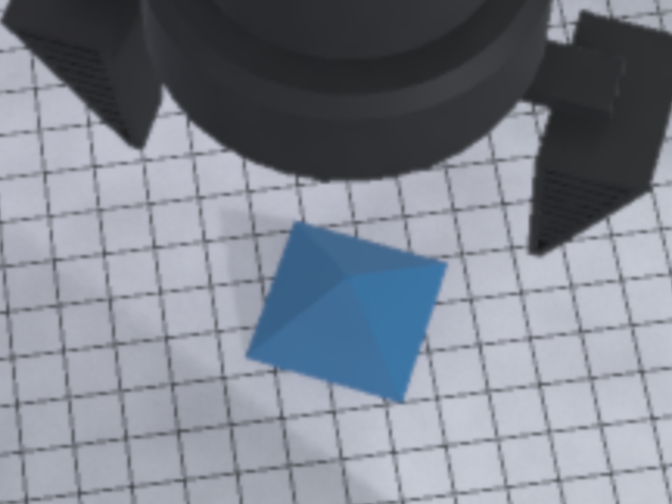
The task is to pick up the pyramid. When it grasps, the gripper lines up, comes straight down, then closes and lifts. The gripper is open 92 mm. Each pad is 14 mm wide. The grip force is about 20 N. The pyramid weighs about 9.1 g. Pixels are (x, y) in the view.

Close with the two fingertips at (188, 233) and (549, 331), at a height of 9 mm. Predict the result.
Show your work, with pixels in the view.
Way in: clear.
The fingers overlap it by 9 mm from their tips.
They meet a corner or a slope.
That's too steep for friction to hold.
Answer: It slips out of the fingers as they lift.
